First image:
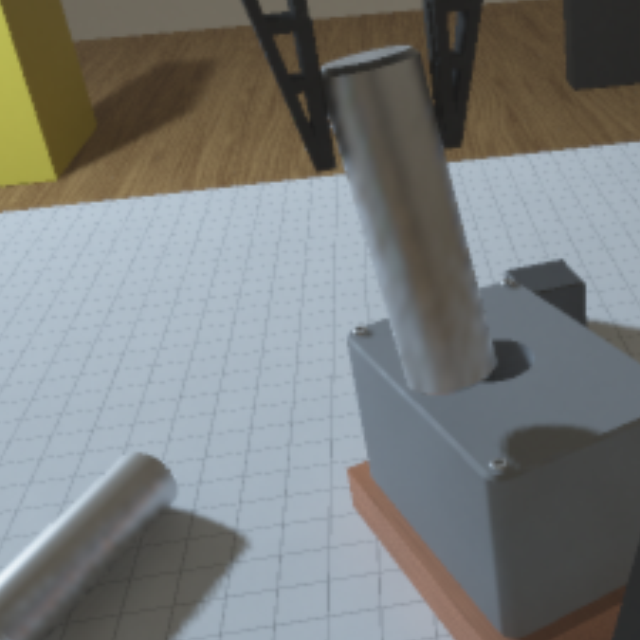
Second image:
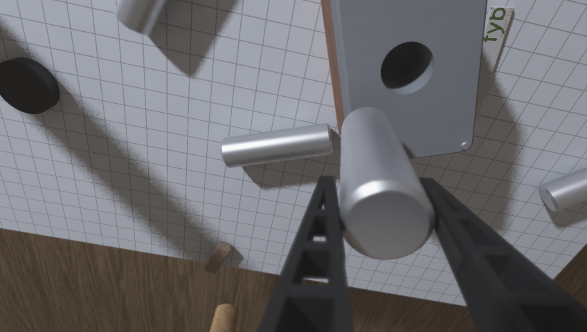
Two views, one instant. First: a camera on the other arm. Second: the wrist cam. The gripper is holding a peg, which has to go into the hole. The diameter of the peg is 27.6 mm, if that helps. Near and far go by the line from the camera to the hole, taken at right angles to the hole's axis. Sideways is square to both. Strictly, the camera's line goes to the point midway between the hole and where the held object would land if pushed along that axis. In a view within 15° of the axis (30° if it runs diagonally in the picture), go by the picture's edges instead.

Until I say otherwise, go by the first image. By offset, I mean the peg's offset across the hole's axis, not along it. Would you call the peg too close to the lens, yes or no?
Yes
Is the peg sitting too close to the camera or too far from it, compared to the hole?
Too close
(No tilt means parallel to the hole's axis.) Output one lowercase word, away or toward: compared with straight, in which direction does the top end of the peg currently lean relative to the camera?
away
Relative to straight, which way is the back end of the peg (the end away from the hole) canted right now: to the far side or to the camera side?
Far side
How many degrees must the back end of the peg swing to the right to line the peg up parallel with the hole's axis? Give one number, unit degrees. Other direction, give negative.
8
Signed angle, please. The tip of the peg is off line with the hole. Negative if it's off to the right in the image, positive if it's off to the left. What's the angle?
-8°
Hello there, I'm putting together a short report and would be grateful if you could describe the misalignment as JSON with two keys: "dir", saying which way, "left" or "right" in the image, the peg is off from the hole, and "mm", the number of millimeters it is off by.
{"dir": "left", "mm": 13}
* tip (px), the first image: (453, 376)
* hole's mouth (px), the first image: (492, 360)
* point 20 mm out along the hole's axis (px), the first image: (487, 308)
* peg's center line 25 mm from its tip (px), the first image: (433, 301)
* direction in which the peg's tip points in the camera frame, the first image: [0.20, 0.89, 0.41]
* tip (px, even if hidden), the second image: (366, 130)
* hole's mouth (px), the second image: (407, 69)
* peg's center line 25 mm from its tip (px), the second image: (369, 145)
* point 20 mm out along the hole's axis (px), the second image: (417, 79)
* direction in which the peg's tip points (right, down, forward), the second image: [0.14, -0.39, 0.91]
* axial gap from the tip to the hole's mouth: 16 mm
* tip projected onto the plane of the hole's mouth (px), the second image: (362, 119)
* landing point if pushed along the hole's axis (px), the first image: (458, 420)
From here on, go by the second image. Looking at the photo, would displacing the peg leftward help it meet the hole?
No
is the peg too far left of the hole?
yes
